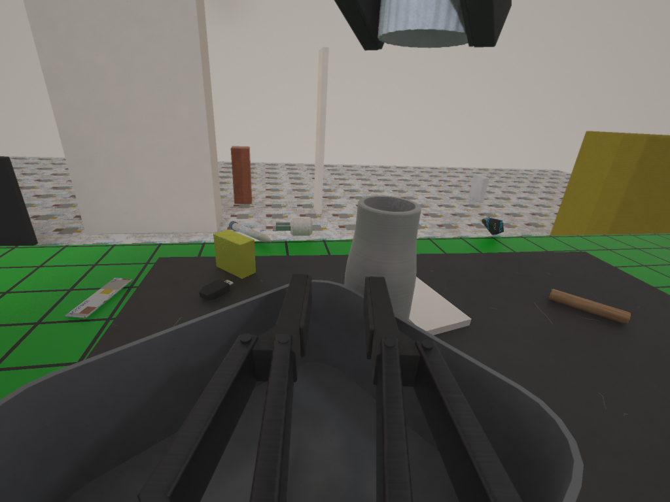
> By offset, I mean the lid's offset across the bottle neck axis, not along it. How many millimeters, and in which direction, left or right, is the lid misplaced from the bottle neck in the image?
6 mm, right
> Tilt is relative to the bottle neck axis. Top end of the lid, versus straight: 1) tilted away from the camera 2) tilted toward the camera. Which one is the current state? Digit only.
1
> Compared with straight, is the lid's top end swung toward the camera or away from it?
The top end is swung away from the camera.
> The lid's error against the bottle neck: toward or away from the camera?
Toward
